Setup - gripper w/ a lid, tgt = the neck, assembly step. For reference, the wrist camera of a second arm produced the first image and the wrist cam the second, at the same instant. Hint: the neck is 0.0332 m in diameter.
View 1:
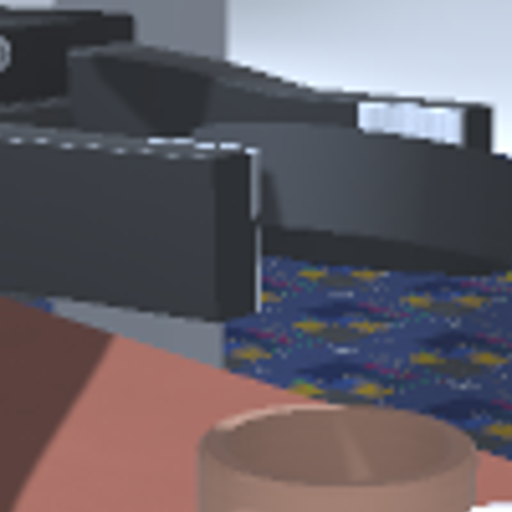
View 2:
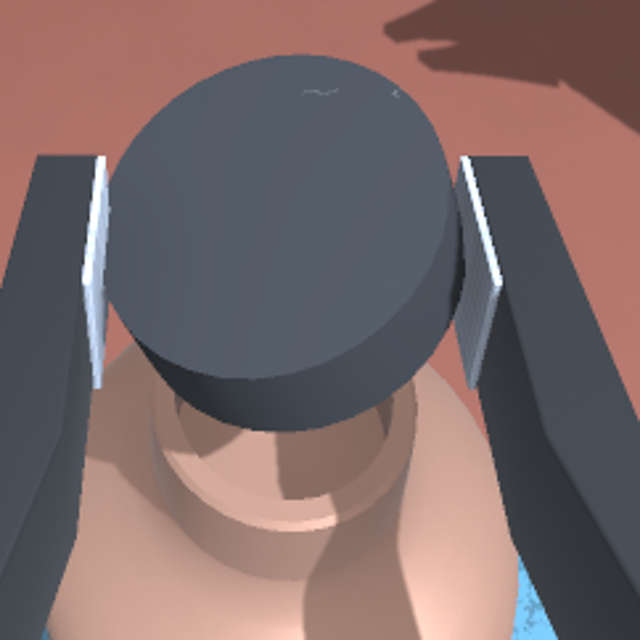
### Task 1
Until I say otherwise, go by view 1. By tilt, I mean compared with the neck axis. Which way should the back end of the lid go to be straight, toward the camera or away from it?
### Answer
Toward the camera, by 18°.
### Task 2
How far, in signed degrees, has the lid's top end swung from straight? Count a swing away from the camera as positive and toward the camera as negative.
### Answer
+18°
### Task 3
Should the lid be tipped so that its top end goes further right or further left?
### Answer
left
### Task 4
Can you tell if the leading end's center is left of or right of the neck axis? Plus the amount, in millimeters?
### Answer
0 mm
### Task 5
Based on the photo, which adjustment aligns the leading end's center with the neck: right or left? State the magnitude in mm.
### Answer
0 mm
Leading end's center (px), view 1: (346,252)
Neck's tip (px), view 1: (337,442)
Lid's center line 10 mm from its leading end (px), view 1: (356,167)
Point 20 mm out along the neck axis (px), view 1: (341,279)
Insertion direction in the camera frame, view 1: [-0.03, 0.99, 0.11]
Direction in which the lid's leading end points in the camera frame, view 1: [-0.11, 0.97, -0.21]
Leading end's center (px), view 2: (293,253)
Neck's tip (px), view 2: (283,386)
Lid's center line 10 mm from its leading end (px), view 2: (270,203)
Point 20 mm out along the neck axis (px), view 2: (289,279)
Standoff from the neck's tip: 23 mm
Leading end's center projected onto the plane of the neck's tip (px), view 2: (285,379)
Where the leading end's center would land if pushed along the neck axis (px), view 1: (342,445)
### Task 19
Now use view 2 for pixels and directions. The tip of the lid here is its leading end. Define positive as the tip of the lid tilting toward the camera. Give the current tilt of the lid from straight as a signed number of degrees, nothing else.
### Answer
-9
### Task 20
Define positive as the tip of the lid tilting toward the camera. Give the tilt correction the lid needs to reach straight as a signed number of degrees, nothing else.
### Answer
9
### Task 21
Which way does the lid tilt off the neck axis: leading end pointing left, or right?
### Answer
Right
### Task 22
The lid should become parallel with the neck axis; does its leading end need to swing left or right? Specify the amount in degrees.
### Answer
17 degrees left
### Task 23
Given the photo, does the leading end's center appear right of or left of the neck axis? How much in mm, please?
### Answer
0 mm
